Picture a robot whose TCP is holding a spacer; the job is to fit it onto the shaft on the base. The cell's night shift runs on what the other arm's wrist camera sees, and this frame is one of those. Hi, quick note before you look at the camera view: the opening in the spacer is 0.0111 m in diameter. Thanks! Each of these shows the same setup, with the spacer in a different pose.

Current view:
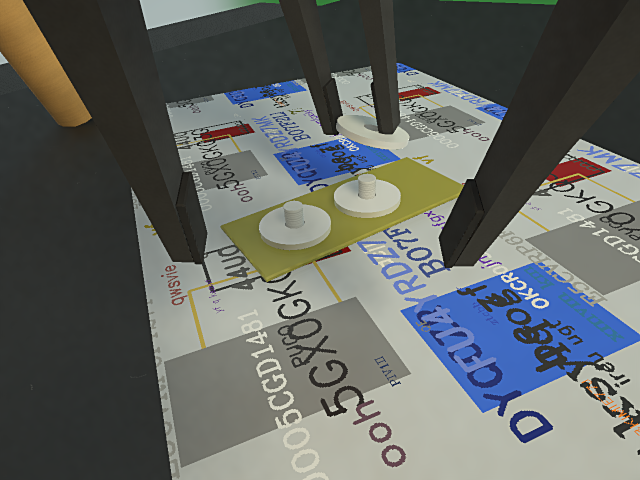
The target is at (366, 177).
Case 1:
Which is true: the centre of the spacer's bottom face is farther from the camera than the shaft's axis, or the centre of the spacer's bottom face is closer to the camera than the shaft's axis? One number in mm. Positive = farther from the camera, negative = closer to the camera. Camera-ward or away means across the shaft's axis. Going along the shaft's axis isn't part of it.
-2.7

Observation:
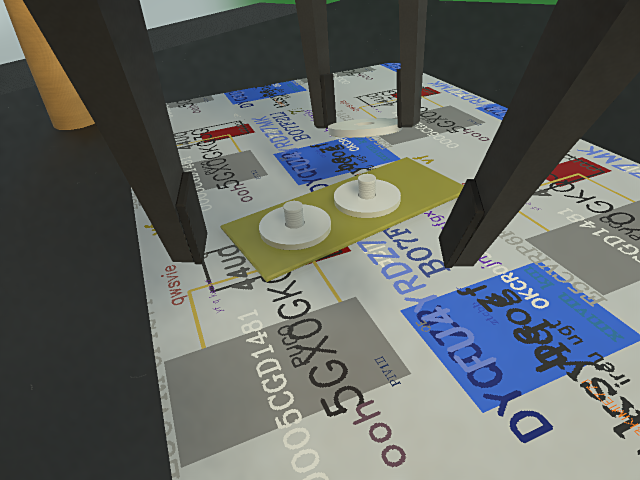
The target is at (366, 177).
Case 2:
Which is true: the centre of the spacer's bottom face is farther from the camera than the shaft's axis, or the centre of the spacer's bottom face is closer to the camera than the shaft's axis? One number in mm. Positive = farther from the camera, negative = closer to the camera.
-1.6

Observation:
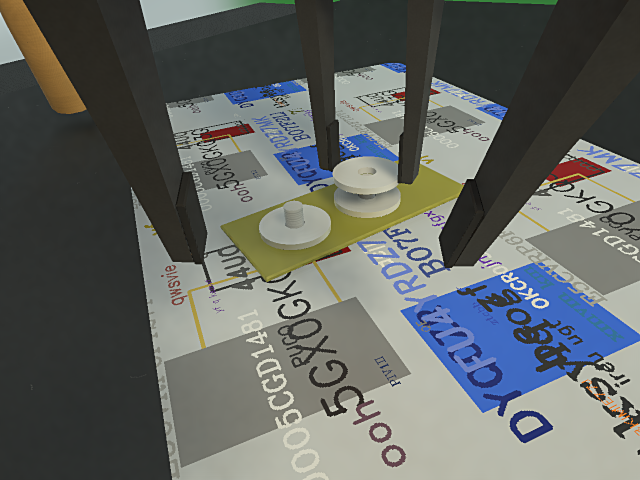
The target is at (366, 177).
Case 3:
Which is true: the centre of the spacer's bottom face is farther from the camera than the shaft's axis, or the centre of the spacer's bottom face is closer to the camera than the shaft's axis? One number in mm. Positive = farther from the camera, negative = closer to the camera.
0.0

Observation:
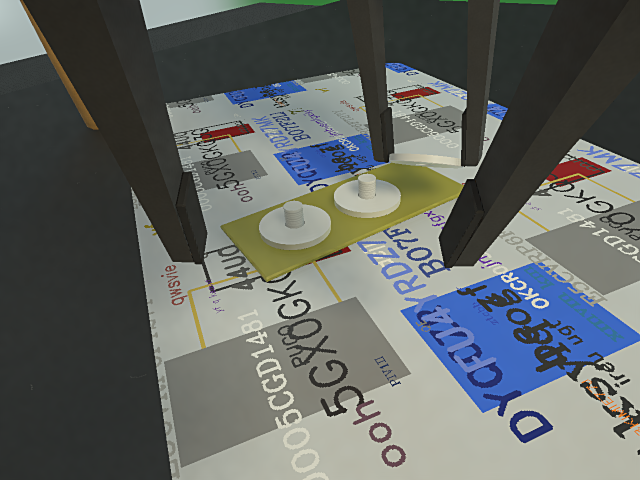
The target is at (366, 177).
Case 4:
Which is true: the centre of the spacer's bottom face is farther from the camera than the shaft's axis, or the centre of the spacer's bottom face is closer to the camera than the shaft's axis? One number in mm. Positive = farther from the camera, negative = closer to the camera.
-5.0

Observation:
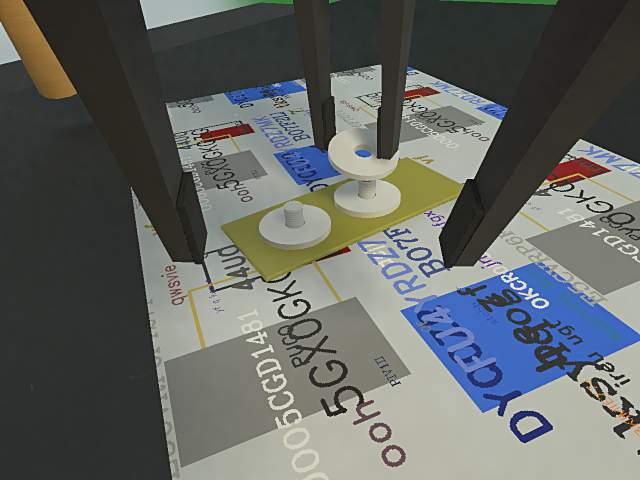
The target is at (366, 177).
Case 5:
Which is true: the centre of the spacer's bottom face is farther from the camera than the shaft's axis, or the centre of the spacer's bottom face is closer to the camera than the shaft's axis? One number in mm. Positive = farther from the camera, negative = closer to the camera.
+0.2

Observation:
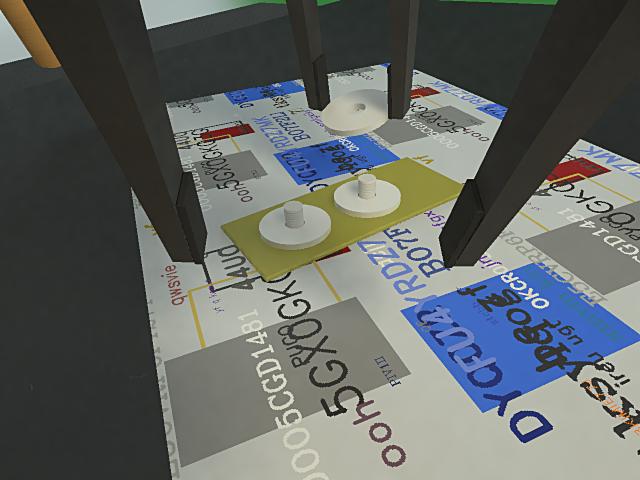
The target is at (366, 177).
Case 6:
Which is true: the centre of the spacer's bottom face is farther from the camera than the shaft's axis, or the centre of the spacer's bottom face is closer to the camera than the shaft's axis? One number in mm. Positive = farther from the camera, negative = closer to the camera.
+11.2

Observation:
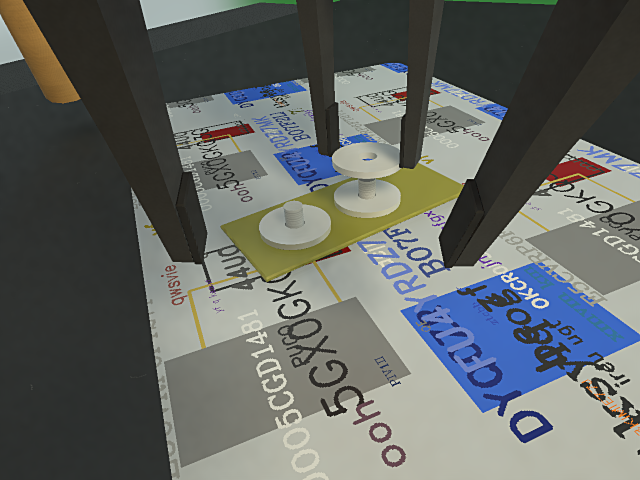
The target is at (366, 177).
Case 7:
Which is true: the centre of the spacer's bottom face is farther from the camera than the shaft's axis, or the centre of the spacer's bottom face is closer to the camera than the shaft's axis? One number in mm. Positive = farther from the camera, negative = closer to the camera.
-2.9

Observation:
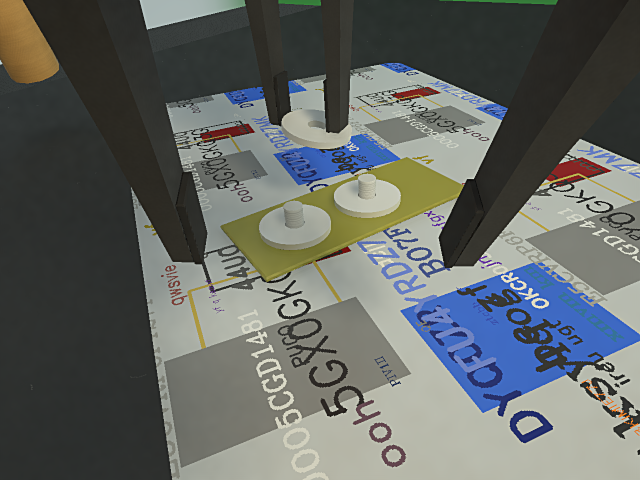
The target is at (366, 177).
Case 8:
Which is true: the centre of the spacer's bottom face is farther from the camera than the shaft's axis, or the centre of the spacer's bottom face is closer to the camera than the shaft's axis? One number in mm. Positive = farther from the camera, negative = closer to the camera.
+7.8
